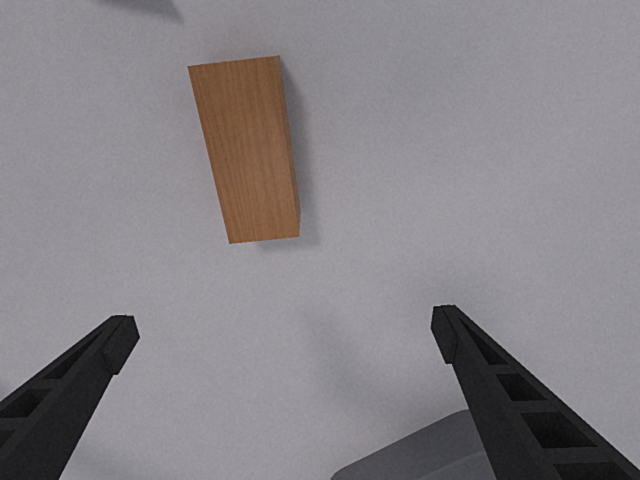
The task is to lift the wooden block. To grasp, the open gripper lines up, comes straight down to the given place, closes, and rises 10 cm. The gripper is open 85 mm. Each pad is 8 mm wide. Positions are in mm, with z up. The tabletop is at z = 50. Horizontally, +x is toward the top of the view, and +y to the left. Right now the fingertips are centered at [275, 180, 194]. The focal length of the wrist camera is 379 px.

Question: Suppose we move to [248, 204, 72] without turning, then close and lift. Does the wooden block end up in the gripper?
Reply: Yes

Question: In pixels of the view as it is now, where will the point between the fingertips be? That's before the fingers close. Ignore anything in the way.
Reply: [260, 227]

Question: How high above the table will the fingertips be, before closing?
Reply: 22 mm

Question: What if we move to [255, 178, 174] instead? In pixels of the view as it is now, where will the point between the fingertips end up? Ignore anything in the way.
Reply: [297, 327]

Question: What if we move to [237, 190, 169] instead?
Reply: [268, 355]

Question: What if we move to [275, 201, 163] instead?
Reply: [232, 266]

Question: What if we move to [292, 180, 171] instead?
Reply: [287, 231]
